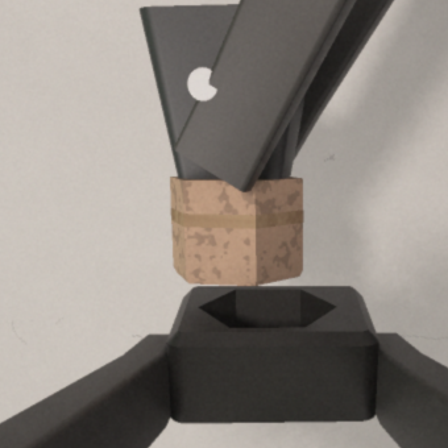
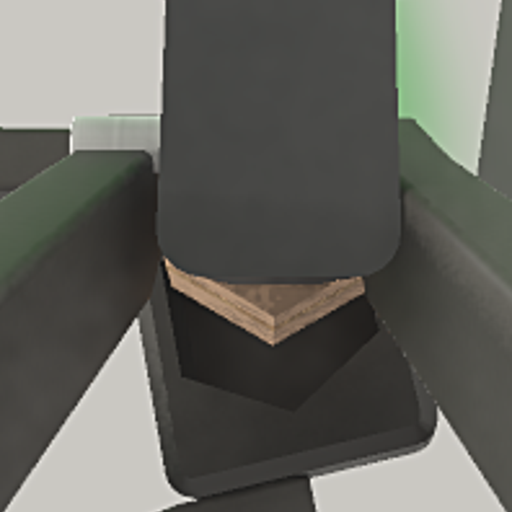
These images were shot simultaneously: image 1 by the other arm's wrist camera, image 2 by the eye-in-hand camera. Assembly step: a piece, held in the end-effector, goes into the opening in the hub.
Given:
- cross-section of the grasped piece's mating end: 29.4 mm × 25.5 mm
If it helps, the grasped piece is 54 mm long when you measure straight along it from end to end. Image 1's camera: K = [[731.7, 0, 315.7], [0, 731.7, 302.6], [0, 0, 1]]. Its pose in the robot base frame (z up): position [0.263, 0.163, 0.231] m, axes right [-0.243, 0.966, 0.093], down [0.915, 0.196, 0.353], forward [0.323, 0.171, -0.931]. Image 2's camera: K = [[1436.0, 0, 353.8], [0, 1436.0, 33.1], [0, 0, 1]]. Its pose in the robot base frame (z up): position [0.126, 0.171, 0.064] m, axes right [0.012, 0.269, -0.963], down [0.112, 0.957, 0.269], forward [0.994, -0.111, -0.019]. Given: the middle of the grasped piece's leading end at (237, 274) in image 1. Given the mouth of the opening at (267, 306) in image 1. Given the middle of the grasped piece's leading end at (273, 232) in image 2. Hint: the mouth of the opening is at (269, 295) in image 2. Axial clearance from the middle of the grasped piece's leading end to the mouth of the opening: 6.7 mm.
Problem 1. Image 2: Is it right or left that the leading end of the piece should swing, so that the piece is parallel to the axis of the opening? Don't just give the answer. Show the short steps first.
Leading end at (273, 232)
50 mm back along its center line: (279, 112)
If it were straight, that would be at (230, 125)
The difference has a component of 48.5 px right
At about 10.28 px/mm, that's 48.5 / 10.28 = 4.7 mm
Its rear end leans asin(4.7 / 50) = 5° that way, so its leading end points left
=> Right

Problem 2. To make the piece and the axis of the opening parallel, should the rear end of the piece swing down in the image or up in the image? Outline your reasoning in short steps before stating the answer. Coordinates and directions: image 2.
Leading end at (273, 232)
50 mm back along its center line: (279, 112)
If it were straight, that would be at (230, 125)
The difference has a component of 13.6 px up in the image
At about 9.91 px/mm, that's 13.6 / 9.91 = 1.4 mm
Its rear end leans asin(1.4 / 50) = 2° that way, so its leading end points down in the image
=> Down

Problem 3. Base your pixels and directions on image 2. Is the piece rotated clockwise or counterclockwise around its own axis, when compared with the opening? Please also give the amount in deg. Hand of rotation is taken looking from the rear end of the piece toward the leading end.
Clockwise, 12°

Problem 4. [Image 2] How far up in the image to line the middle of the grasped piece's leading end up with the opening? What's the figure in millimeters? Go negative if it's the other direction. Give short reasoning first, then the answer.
Leading end at (273, 232), opening at (269, 295)
Gap along the axis ≈ 6.7 mm
Pushed straight in, it lands at (277, 242)
Its miss has a component of 53.0 px up in the image
Scale that way ≈ 7.49 px/mm
Offset = 53.0 / 7.49 = 7.1 mm
=> -7.1
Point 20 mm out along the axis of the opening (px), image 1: (267, 217)
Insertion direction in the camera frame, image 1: [-0.02, 0.95, 0.31]
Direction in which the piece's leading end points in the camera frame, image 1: [0.00, 0.98, 0.22]
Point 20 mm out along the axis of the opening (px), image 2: (255, 267)
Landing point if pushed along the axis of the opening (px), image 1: (238, 303)

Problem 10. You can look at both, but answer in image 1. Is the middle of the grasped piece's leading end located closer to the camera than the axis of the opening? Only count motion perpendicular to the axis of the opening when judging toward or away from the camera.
No

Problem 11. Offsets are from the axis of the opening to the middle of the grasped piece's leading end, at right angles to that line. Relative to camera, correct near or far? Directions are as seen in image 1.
Near

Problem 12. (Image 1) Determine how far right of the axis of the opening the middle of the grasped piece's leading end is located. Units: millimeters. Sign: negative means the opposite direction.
-6.6
